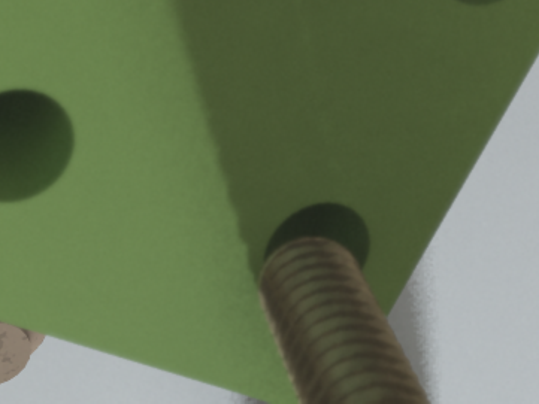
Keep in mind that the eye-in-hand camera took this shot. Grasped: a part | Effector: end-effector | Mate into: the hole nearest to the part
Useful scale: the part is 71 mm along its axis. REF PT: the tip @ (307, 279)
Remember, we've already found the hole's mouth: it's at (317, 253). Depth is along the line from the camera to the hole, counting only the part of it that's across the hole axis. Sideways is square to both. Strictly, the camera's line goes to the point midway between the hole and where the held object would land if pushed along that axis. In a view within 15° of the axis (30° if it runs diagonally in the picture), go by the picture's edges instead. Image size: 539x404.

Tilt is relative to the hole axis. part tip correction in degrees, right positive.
-8
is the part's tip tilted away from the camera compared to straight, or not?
yes
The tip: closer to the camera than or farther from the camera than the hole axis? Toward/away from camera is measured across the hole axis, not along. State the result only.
farther
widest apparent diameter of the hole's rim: 115 px
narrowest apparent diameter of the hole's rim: 92 px
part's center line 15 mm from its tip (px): (348, 370)
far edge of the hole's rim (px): (344, 290)
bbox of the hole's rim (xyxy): [263, 202, 369, 304]
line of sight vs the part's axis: 38°
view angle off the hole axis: 43°
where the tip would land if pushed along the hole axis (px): (302, 273)
